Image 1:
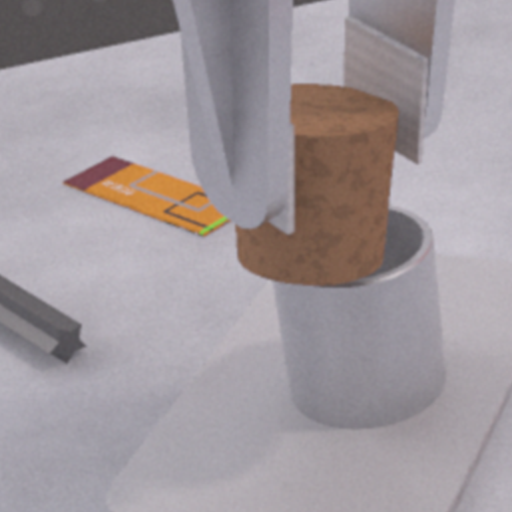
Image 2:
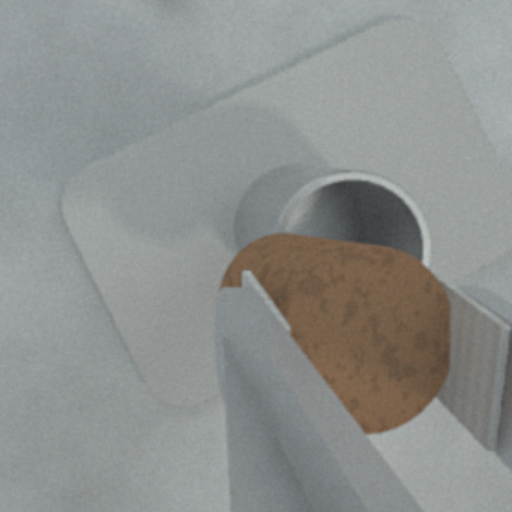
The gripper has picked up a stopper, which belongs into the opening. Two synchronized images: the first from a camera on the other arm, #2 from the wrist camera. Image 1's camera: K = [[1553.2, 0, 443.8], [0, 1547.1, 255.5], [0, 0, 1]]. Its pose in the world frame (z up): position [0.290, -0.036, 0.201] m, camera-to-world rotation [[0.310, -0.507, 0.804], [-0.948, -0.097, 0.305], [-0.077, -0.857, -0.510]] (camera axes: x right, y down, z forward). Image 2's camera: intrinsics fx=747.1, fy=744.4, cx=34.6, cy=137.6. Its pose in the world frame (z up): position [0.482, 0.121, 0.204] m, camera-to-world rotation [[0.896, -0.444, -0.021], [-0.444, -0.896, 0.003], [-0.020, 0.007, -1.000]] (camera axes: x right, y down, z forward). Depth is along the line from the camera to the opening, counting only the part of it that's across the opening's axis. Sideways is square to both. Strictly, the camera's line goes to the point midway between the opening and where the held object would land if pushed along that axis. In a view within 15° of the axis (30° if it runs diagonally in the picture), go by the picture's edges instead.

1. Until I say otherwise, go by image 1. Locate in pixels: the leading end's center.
(310, 255)

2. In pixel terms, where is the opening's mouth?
(350, 242)

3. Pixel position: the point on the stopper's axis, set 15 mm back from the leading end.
(312, 177)

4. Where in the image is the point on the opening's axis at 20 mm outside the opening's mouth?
(339, 149)

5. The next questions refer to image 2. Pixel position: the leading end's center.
(282, 300)

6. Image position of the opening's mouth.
(353, 248)

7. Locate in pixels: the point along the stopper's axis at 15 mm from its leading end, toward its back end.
(325, 319)

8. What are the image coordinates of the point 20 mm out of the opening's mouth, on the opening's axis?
(399, 266)

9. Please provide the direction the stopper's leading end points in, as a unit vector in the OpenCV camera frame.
[-0.17, 0.00, 0.99]

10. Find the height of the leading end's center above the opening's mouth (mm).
8.2

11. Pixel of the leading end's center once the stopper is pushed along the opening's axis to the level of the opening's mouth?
(269, 291)

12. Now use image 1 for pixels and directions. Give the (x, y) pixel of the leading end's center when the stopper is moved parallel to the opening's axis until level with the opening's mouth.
(315, 293)

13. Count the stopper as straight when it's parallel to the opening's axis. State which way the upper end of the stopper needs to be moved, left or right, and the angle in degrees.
Left, 8 degrees

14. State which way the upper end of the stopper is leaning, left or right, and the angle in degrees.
Right, 8 degrees

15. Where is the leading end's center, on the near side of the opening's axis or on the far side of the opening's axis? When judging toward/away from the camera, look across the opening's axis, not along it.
near side

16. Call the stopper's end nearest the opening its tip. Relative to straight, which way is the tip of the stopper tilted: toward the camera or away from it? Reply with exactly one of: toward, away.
toward

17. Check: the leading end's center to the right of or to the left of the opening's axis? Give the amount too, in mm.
7.7 mm left

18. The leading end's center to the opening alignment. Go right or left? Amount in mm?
7.7 mm right

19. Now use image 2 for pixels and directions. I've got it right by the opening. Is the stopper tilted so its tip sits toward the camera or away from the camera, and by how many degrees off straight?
Tip toward the camera, 9°
